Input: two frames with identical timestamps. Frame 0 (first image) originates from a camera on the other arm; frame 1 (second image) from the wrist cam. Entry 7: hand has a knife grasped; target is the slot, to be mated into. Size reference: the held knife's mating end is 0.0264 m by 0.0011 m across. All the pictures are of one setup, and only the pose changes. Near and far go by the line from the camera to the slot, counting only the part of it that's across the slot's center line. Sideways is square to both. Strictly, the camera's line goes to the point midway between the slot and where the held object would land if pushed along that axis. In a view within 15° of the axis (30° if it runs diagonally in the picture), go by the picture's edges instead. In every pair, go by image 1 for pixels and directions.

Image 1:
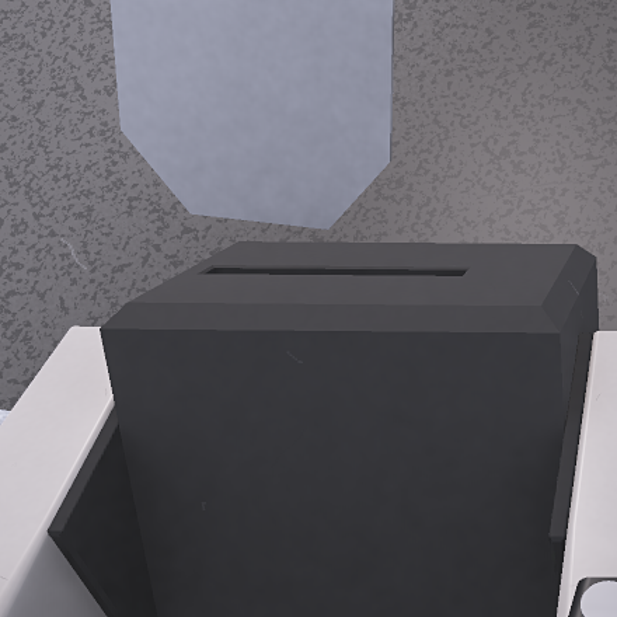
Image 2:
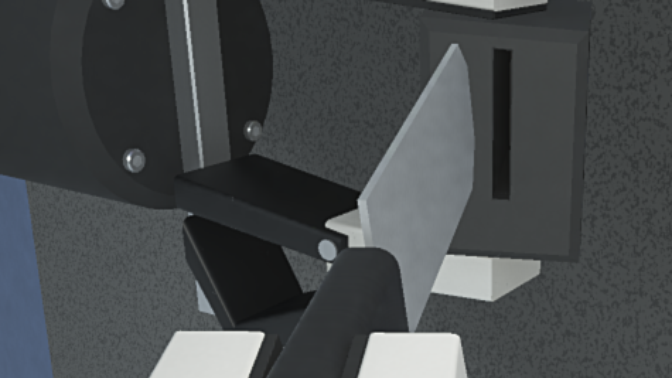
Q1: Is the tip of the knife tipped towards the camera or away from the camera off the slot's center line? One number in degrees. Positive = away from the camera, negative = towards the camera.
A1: +6

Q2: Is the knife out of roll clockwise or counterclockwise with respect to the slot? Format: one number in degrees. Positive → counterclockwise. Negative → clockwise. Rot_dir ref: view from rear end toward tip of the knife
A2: +5

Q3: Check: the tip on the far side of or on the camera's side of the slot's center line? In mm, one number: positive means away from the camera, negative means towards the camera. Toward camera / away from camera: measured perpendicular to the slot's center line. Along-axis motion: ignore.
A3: -3.0

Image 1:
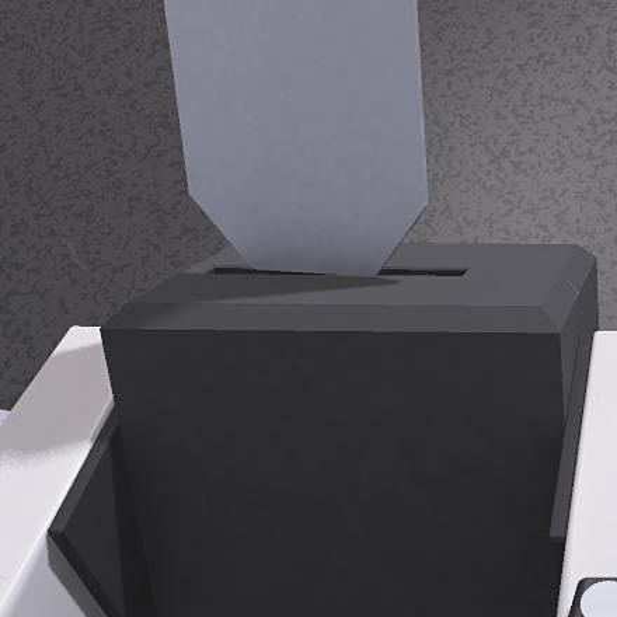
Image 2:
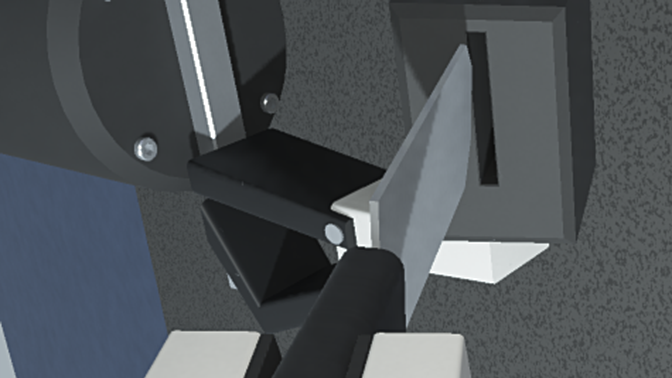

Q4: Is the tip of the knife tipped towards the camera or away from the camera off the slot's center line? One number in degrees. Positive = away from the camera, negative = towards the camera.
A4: -1

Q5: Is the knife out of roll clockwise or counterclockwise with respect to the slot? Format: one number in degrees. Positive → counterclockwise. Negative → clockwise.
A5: -6

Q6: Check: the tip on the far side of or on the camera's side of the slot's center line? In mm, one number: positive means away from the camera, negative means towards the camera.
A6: -1.5

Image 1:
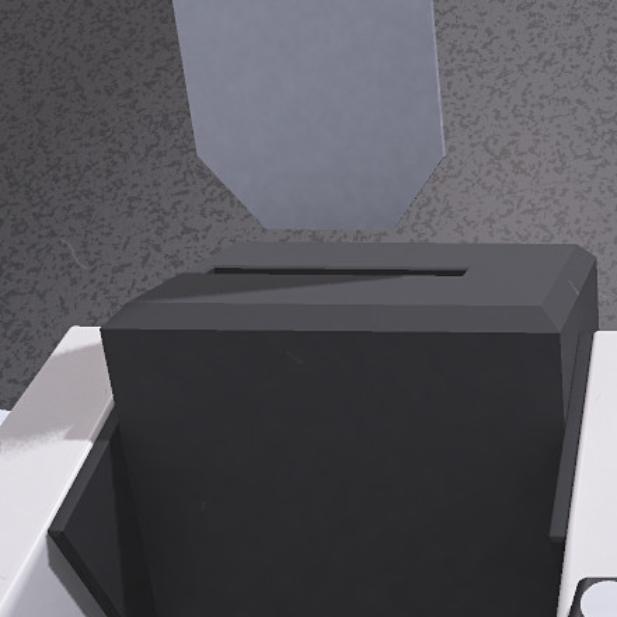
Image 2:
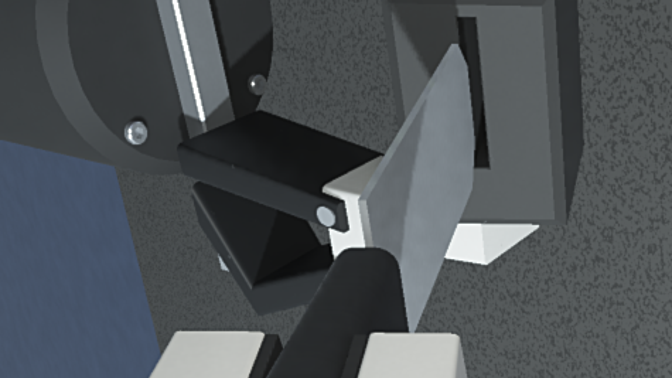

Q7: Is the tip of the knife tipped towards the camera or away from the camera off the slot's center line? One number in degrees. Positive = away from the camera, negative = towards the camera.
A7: 0

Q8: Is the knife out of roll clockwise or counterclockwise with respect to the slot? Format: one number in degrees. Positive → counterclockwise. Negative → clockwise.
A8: 0

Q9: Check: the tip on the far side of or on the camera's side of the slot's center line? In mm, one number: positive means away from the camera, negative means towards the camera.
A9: 0.0
